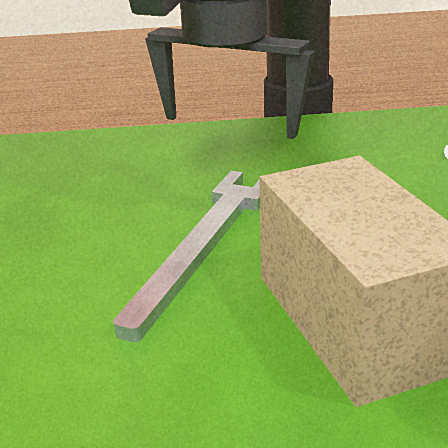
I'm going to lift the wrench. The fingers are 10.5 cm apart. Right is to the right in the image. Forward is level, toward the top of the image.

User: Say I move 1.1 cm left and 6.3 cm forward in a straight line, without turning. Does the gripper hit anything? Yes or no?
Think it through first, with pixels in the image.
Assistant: Path of the gripper's tip: [229, 127] to [216, 101]
Height above the table: 8.7 cm to 8.7 cm
Nothing is in the way.
Answer: No
